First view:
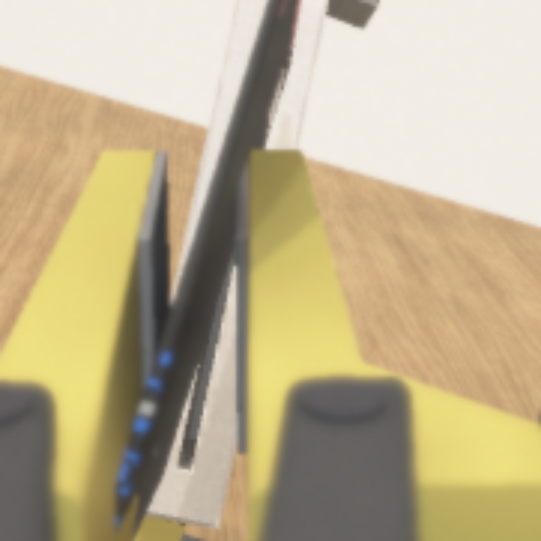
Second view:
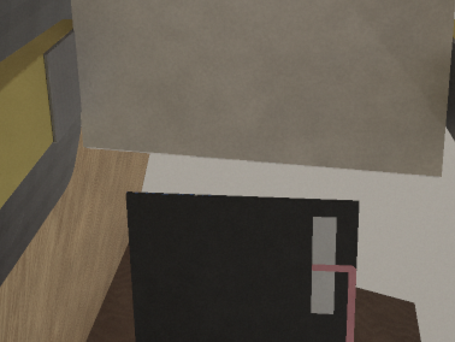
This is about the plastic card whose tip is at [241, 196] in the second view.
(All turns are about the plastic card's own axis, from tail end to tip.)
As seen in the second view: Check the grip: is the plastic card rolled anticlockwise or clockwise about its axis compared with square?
anticlockwise
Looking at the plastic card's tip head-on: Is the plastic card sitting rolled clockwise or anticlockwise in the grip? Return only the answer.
anticlockwise
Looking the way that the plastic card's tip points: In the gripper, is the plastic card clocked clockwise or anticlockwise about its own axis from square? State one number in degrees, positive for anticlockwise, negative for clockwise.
-18
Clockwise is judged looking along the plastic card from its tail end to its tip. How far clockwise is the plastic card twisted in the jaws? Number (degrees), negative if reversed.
18
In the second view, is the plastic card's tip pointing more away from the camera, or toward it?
toward
